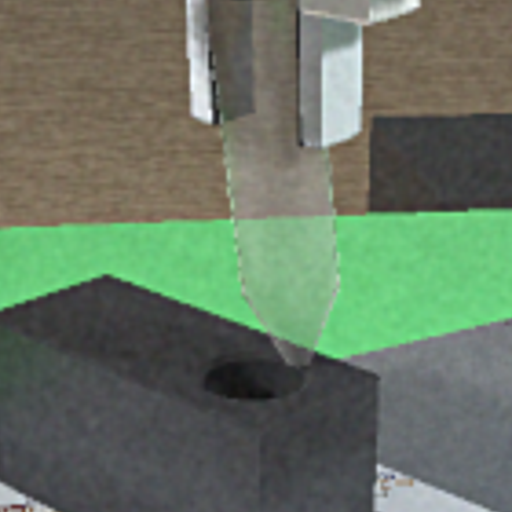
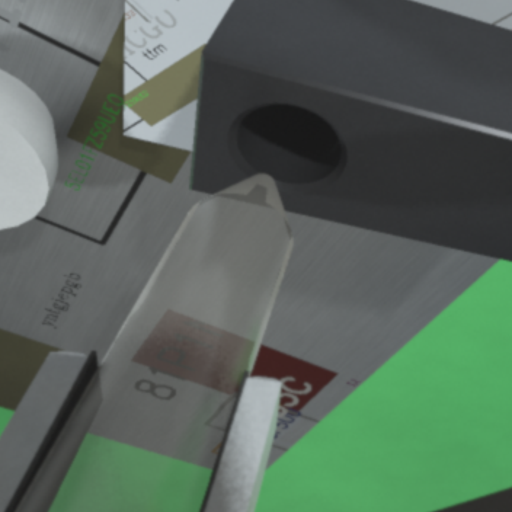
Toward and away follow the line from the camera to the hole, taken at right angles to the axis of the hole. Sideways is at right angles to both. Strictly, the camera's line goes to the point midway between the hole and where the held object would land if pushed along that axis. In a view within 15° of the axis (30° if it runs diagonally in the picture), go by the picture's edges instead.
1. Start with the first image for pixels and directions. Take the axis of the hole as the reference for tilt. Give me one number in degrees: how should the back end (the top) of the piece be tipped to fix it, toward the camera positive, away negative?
-7°
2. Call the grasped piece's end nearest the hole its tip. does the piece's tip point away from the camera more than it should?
yes
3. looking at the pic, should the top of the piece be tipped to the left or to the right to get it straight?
right
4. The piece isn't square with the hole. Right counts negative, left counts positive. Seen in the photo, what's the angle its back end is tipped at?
5°
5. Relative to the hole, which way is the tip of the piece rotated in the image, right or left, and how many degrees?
Right, 5 degrees
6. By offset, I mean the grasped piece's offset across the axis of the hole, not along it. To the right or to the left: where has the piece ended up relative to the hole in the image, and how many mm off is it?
To the right, 9.1 mm
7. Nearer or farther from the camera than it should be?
farther
